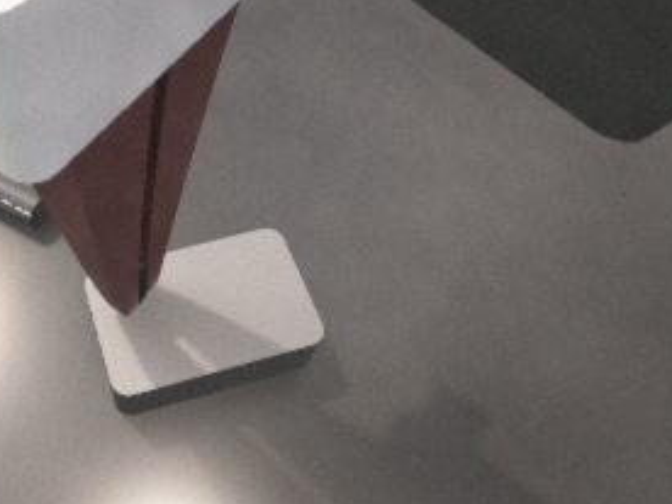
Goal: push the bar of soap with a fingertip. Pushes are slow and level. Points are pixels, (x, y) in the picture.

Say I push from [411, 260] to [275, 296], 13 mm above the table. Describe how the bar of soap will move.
It slides along with almost no turn.
